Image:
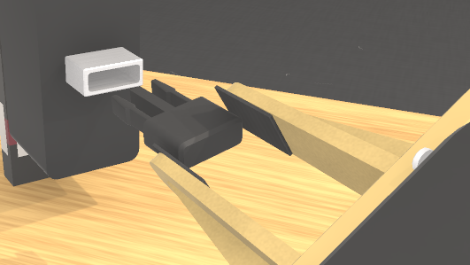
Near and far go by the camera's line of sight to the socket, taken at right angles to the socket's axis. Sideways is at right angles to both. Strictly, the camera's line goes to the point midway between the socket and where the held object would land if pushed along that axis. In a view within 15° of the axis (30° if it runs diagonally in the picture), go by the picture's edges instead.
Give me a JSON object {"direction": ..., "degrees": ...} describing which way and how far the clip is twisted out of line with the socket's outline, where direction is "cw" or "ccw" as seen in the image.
{"direction": "ccw", "degrees": 8}
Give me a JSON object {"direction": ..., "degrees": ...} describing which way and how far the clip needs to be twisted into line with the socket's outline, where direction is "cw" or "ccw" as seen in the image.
{"direction": "cw", "degrees": 8}
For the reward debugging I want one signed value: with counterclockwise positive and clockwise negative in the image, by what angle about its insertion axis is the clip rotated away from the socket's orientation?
8°
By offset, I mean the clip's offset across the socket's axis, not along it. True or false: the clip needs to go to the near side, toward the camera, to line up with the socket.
False
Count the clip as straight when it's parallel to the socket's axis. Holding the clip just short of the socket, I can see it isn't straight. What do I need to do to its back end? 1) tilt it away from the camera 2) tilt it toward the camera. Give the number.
2
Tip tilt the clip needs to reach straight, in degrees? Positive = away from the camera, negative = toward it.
+6°
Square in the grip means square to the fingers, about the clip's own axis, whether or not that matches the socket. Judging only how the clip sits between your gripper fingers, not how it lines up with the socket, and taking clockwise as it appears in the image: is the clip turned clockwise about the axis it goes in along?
Yes
